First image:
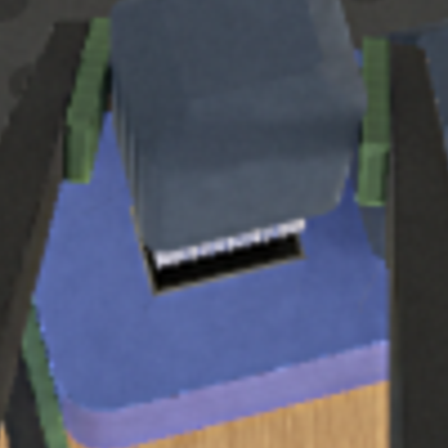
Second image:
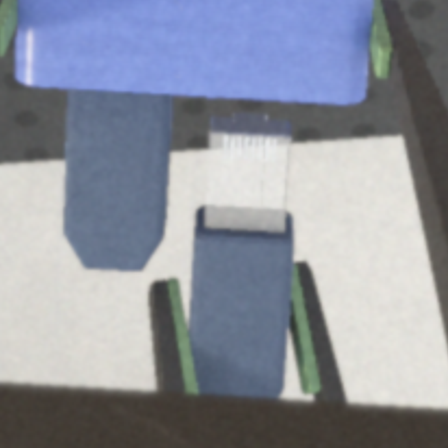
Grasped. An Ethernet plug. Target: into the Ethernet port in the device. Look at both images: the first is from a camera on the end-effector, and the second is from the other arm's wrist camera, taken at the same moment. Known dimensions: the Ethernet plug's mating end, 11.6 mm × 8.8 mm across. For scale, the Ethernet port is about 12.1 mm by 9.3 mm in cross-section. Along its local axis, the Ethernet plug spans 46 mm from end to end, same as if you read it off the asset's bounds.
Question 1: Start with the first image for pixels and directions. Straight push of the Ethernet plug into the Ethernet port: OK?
Yes. It's lined up and straight, so guide it straight in.

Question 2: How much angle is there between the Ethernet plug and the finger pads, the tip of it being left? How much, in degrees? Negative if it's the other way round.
2

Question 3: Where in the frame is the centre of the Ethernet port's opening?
(217, 232)

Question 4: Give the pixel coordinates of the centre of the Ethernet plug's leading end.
(219, 208)

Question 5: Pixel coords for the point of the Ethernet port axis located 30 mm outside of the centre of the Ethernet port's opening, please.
(229, 132)

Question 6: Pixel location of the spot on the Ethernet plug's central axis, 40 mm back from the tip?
(238, 57)

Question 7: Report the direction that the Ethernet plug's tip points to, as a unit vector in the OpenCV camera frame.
[-0.02, 0.33, 0.94]

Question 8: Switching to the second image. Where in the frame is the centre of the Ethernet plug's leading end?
(250, 125)

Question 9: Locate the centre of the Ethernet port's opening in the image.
(253, 72)

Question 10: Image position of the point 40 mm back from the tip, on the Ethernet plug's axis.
(234, 374)

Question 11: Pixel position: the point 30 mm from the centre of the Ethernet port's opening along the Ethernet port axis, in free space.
(241, 263)

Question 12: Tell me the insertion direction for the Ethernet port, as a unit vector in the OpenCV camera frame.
[0.06, -0.98, -0.21]

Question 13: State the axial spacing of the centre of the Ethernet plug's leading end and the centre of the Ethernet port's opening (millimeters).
8.2 mm

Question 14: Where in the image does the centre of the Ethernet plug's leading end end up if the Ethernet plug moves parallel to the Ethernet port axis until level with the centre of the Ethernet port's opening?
(254, 72)

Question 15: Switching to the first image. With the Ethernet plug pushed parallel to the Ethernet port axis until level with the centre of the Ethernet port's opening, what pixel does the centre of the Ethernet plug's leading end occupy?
(216, 232)
